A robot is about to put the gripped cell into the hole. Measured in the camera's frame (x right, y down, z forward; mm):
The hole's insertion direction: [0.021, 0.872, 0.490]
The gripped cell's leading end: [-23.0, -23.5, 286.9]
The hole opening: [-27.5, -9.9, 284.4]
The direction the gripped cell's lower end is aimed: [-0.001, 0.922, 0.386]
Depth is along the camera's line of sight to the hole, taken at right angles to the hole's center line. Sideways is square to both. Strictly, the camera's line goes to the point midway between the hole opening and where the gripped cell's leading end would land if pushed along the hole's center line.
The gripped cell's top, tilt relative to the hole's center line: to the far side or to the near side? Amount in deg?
6° to the far side
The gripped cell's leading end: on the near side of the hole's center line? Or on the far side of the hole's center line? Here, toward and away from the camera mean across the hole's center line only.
Far side
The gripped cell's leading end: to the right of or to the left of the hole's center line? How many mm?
6 mm right
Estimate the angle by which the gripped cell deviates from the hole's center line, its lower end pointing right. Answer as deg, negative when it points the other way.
-2
